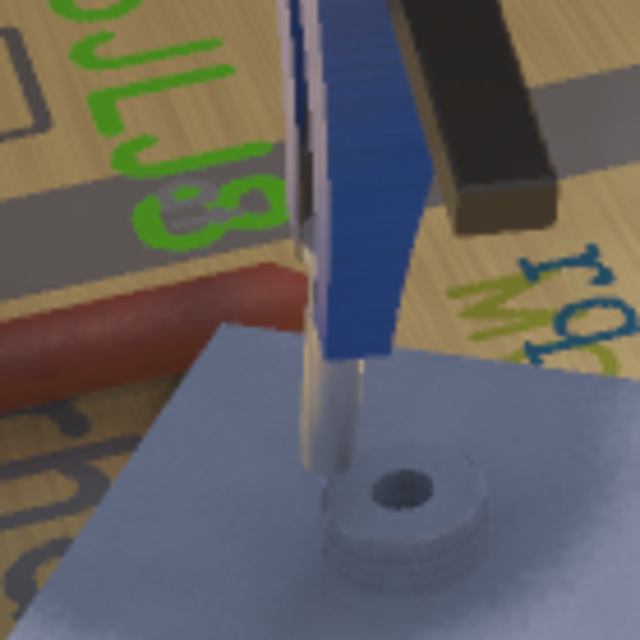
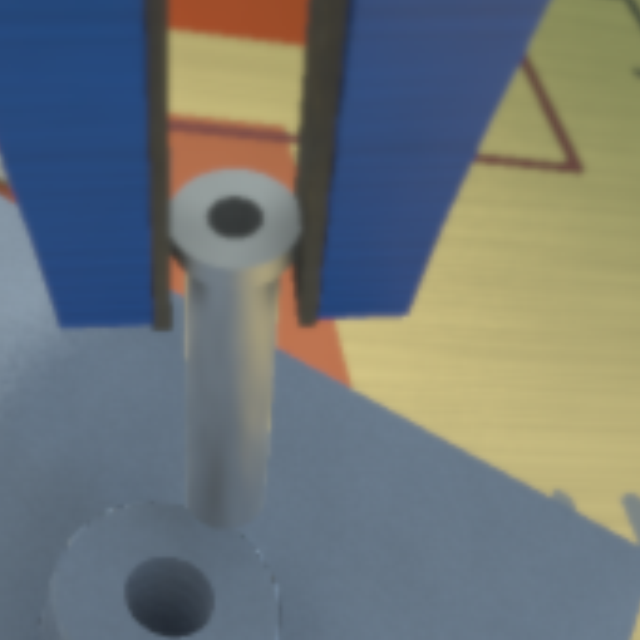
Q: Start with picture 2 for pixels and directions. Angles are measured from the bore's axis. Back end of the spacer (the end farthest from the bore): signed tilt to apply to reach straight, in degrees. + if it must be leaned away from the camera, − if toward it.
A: 10°
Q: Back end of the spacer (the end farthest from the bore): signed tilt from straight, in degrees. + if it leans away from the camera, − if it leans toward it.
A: -10°
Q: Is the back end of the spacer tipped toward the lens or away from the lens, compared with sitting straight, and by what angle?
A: Toward the lens, 10°
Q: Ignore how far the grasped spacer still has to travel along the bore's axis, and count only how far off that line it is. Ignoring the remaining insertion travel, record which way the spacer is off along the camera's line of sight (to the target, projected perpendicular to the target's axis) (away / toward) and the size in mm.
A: Away, 8 mm
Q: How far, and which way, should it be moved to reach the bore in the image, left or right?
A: 1 mm left
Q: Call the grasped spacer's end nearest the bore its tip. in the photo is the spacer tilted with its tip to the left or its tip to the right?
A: right
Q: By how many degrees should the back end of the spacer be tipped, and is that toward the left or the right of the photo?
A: 10°, toward the right.
